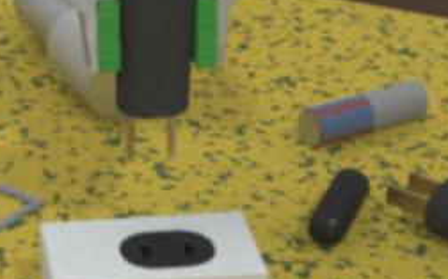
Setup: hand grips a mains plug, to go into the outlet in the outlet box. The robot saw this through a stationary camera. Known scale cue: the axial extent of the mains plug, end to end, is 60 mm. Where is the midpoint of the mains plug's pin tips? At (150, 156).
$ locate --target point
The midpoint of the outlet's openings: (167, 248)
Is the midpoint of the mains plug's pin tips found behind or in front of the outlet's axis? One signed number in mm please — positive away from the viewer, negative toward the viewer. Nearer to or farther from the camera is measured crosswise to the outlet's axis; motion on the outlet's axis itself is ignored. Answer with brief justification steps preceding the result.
Leading end at (150, 156), outlet at (167, 248)
Gap along the axis ≈ 11.7 mm
Pushed straight in, it lands at (149, 190)
Its miss has a component of 57.4 px away from the viewer
Scale that way ≈ 1.59 px/mm
Offset = 57.4 / 1.59 = 36.1 mm
=> 36.1
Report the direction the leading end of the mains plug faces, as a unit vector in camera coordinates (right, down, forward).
[-0.02, 0.80, 0.59]
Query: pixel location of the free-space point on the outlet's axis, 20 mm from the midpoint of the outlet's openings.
(169, 187)
